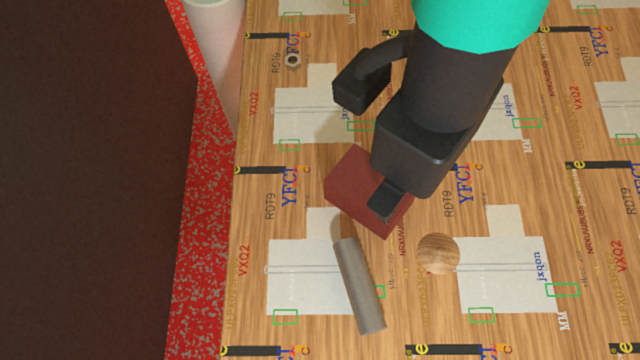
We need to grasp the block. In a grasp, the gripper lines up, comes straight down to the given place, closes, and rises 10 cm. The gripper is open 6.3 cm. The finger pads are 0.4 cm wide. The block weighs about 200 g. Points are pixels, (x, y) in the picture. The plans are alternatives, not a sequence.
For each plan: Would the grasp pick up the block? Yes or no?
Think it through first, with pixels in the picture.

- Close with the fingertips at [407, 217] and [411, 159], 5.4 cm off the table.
Way in: clear.
Between the pads: nothing. They close 0.4 cm short of it.
Answer: No

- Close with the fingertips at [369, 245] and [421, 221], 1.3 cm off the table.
Way in: clear.
The fingers overlap it by 3.7 cm from their tips.
They only catch its edge, so the first finger pushes it aside.
Answer: No

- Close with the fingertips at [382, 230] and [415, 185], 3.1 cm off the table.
Way in: clear.
The fingers overlap it by 1.9 cm from their tips.
Width at the pads: 5.3 cm
Once gripped, the pads press on it head-on.
Weight: about 200 g
Center of mass: [369, 192], 3.6 cm horizontally from the middle of where it's gripped
The pads can hold that.
Answer: Yes

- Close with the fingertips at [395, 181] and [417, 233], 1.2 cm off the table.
Way in: clear.
The fingers overlap it by 3.8 cm from their tips.
They meet a corner or a slope.
That's too steep for friction to hold.
Answer: No

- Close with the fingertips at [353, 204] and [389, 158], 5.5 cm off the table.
Way in: clear.
Between the pads: nothing. They close 0.5 cm short of it.
Answer: No

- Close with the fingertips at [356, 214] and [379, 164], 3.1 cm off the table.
Way in: clear.
The fingers overlap it by 1.9 cm from their tips.
Width at the pads: 5.6 cm
Once gripped, the pads press on it about 15° from head-on.
Weight: about 200 g
Center of mass: [369, 192], 0.3 cm horizontally from the middle of where it's gripped
The pads can hold that.
Answer: Yes
